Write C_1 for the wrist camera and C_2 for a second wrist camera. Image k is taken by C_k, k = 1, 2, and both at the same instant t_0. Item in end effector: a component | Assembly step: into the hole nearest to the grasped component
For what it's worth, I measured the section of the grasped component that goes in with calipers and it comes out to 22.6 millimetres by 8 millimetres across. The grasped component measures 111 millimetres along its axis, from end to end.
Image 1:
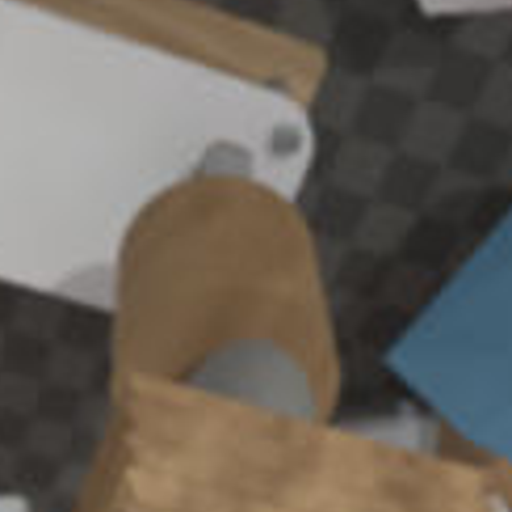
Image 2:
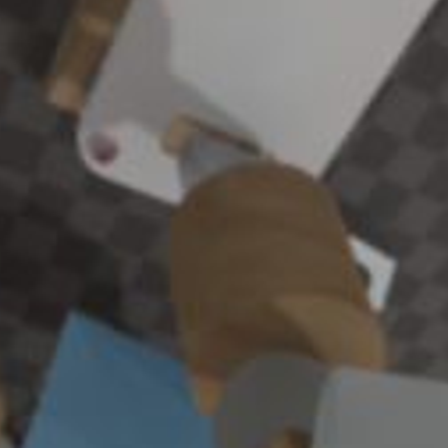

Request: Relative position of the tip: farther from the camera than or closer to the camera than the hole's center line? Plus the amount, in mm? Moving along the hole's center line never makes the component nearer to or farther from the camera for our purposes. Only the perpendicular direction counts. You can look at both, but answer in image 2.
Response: Farther, 0.6 mm
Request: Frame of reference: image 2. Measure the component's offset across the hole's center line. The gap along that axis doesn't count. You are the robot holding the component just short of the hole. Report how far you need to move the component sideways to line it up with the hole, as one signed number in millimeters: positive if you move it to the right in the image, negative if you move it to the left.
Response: -2.1 mm
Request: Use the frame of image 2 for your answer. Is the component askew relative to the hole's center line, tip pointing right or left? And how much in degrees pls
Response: 0°
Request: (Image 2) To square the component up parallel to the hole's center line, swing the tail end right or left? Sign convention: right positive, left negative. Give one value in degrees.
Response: 0
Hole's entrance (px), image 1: (209, 205)
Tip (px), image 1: (209, 206)
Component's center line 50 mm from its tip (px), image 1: (224, 371)
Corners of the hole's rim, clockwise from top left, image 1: (210, 136), (257, 152), (209, 269), (165, 255)
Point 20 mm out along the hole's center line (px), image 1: (214, 262)
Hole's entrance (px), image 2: (218, 152)
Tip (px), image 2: (233, 166)
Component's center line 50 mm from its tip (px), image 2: (283, 354)
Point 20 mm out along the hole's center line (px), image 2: (235, 218)
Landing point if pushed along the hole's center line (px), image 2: (229, 152)
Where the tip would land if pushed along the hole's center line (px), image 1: (208, 194)
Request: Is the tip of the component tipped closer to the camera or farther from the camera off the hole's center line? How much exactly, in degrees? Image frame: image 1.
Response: 0°
